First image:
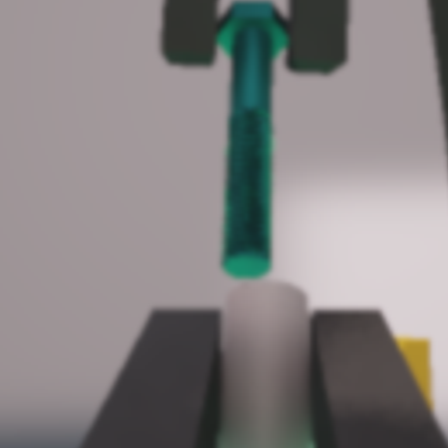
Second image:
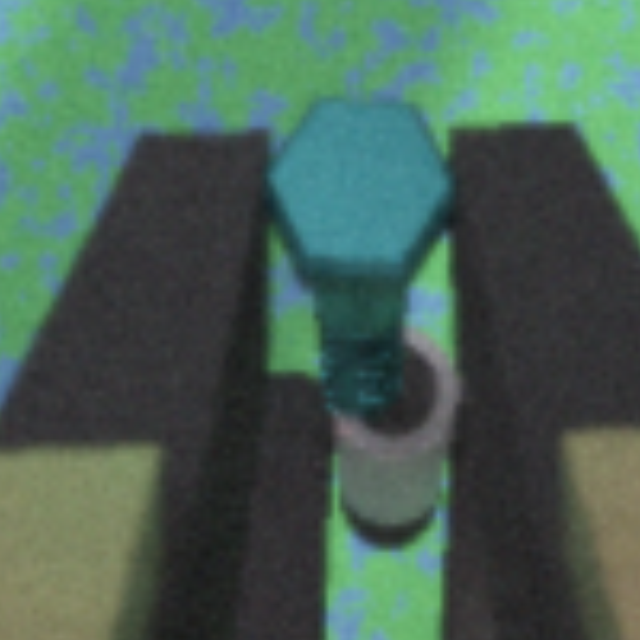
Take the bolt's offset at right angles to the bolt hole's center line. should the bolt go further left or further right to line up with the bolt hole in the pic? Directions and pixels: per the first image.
further right
